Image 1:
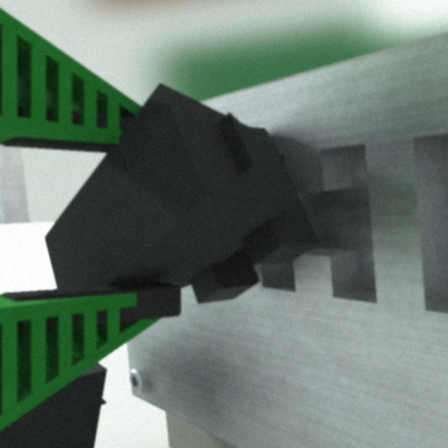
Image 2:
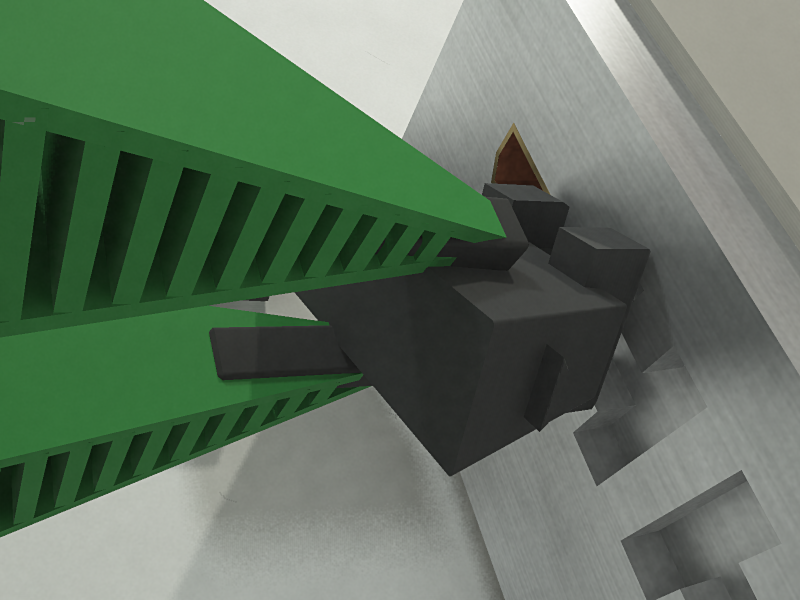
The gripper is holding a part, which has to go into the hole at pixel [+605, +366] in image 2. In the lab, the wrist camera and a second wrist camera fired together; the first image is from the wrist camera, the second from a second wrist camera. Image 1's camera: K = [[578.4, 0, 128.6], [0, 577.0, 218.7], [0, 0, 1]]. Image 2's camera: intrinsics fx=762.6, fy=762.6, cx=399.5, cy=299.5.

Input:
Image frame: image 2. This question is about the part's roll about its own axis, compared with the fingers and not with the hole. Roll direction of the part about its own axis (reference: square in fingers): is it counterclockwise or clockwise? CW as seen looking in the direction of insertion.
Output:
counterclockwise
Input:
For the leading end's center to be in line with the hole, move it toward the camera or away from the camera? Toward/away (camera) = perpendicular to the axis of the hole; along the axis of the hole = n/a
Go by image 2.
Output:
toward
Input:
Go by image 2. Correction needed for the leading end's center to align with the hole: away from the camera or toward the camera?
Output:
toward
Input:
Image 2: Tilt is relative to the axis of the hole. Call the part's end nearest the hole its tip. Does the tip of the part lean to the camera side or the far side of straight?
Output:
It leans to the far side, by 6°.
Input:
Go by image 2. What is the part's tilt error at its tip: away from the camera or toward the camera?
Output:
The tip is off by 6° away from the camera.
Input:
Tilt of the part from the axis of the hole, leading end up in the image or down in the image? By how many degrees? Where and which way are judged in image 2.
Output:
1° down
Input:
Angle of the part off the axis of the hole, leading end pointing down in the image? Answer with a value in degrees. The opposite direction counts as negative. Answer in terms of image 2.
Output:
1
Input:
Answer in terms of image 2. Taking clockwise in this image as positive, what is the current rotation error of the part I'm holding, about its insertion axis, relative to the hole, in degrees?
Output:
-29°
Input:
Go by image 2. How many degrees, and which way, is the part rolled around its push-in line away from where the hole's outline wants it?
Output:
29° counterclockwise.
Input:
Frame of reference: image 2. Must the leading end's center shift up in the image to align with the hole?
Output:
no
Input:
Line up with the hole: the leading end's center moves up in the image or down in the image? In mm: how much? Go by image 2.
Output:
10.5 mm down
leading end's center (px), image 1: (253, 216)
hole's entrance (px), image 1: (307, 223)
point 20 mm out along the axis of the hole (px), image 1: (216, 240)
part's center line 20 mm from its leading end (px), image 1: (164, 219)
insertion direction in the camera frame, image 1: [0.85, -0.12, 0.51]
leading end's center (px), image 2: (567, 292)
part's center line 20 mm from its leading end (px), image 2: (447, 297)
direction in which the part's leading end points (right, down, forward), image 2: [0.86, -0.04, 0.51]
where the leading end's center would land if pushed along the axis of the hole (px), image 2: (577, 291)
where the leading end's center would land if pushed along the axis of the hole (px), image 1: (260, 215)
